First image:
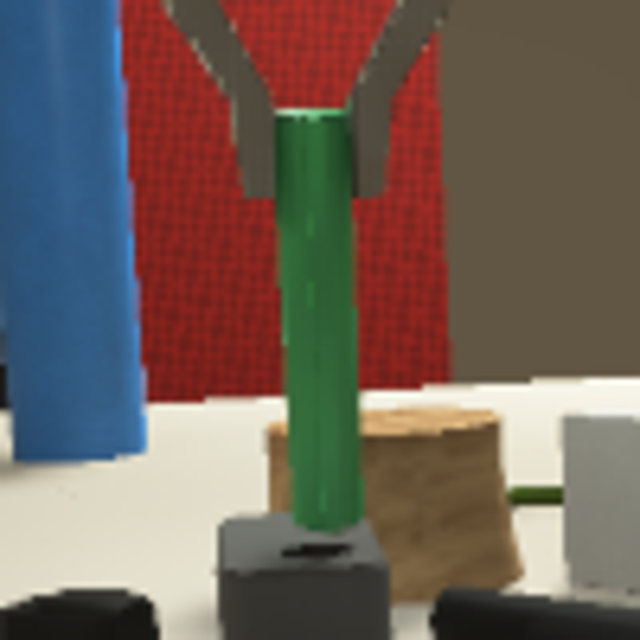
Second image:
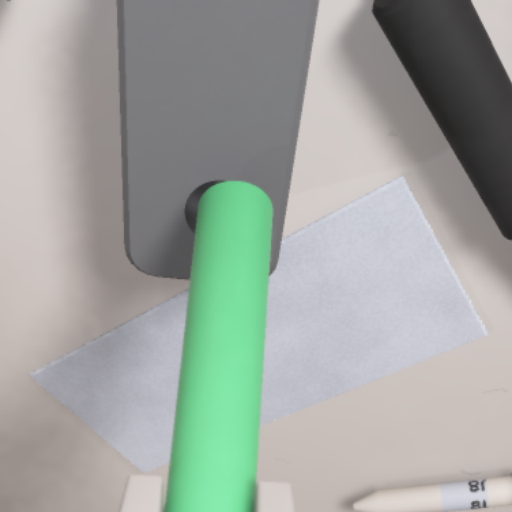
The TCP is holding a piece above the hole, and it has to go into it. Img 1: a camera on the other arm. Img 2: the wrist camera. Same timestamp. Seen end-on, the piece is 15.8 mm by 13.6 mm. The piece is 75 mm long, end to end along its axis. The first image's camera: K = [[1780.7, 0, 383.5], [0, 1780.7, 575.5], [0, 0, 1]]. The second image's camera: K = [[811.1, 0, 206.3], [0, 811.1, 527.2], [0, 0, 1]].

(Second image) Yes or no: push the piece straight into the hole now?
No. Tilt the piece's tail end 10 degrees closer to the camera, pivoting on its tip. Move the piece 2.6 mm left and 4.7 mm farther from the camera. Then slide it straight in.
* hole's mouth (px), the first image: (317, 550)
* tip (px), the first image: (328, 520)
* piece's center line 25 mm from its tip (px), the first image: (322, 391)
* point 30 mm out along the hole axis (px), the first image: (308, 388)
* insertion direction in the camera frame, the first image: [0.05, 0.98, 0.20]
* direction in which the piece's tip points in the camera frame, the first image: [0.03, 0.93, 0.36]
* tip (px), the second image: (235, 208)
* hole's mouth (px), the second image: (220, 213)
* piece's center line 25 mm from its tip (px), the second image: (226, 319)
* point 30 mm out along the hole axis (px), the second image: (209, 321)
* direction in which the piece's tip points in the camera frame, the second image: [0.08, -0.91, 0.41]
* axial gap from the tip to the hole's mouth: 4.8 mm
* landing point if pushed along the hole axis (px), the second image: (237, 192)
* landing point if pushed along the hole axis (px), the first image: (330, 545)
